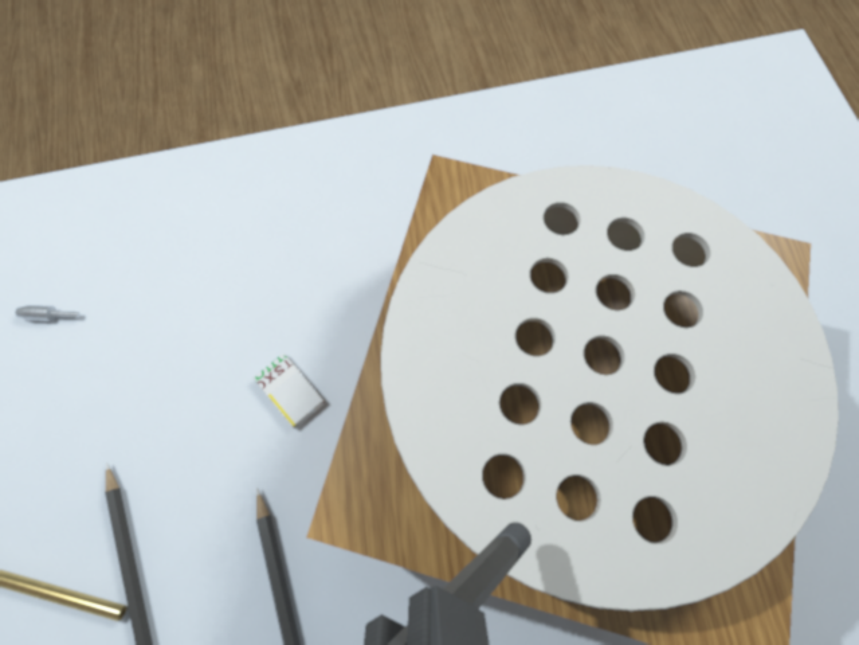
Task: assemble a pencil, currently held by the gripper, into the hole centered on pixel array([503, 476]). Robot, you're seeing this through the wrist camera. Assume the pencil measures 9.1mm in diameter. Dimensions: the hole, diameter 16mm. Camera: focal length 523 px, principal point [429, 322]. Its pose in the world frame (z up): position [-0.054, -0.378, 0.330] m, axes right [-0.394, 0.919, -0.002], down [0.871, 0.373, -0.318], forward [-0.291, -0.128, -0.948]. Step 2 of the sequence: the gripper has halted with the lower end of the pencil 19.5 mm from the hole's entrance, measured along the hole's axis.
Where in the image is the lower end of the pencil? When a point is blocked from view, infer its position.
[518, 535]
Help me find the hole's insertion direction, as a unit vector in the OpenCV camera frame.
[0.00, 0.32, 0.95]
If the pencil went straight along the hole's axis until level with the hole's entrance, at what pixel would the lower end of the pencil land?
[509, 531]
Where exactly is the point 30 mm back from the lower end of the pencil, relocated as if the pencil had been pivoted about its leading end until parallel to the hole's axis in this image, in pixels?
[537, 543]
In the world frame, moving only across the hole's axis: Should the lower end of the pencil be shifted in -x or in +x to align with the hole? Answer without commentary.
-x
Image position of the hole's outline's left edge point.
[481, 476]
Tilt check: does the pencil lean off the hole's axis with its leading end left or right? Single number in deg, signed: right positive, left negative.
28.9
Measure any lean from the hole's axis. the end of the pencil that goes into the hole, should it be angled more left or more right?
left
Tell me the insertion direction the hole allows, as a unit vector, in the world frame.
[0.00, 0.00, -1.00]
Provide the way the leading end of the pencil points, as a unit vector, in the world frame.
[-0.46, 0.33, -0.82]
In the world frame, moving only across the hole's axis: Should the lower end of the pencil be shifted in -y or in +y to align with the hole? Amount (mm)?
-y, 8.5 mm
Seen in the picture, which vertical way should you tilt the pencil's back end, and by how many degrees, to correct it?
Up, 17.0°
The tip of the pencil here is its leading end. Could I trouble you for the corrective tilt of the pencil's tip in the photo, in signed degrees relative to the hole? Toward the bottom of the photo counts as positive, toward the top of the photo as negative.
+17.0°
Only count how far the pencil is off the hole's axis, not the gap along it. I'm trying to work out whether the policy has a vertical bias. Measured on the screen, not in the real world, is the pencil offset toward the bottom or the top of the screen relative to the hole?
Bottom
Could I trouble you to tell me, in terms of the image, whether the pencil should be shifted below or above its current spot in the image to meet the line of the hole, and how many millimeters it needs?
Above, 18.5 mm
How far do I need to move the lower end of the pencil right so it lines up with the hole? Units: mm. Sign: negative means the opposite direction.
-1.3
